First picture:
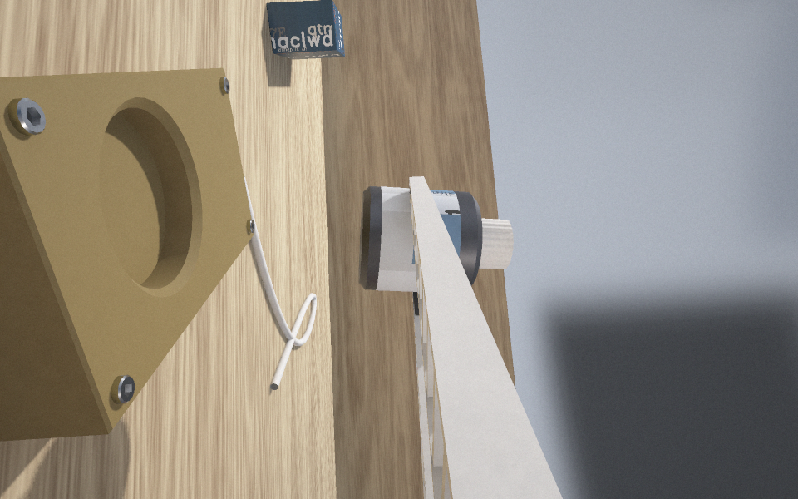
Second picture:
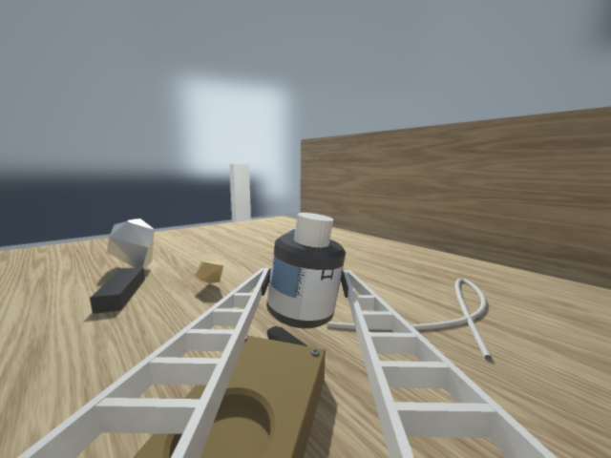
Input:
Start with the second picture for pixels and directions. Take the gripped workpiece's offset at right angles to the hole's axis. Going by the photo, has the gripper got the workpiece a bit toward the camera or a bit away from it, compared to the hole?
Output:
A bit away from the camera, 18.6 mm.
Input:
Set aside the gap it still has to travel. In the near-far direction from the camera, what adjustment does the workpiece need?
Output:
Move it nearer the camera.
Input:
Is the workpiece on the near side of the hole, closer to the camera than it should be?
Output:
No
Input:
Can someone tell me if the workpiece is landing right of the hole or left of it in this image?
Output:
It's landing right of it.
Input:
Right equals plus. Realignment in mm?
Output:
-36.4 mm
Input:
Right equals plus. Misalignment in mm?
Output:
36.4 mm
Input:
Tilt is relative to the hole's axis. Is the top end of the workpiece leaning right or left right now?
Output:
Right
